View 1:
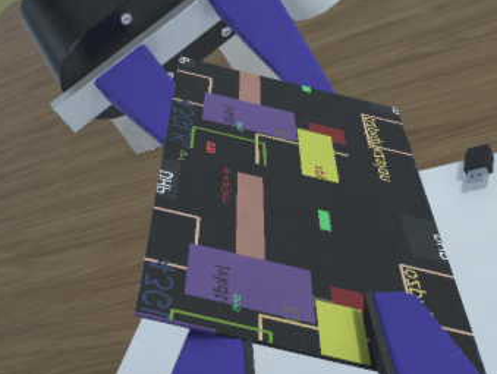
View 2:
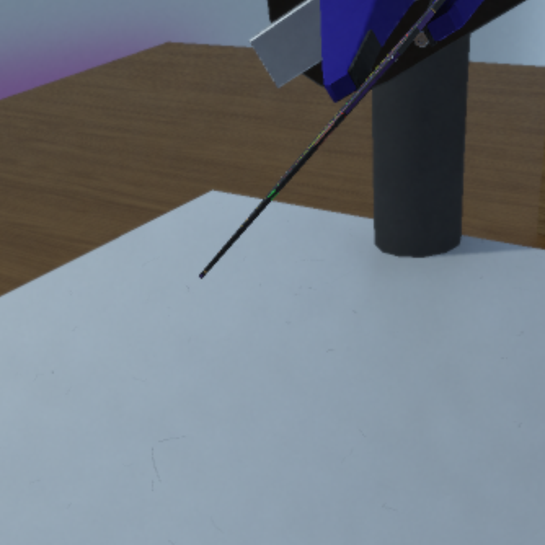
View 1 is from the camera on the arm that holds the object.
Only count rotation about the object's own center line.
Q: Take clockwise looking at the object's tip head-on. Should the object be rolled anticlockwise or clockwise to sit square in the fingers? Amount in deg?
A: Clockwise, 17.4°

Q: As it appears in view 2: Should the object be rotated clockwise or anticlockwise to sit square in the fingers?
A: Clockwise

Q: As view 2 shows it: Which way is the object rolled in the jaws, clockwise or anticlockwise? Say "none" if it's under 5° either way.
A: Anticlockwise
